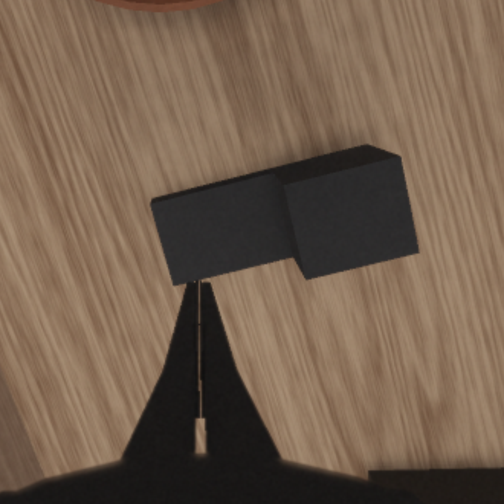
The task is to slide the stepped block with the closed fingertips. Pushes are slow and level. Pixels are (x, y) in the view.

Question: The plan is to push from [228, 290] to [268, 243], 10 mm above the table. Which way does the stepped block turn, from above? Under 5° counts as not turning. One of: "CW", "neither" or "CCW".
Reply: CW
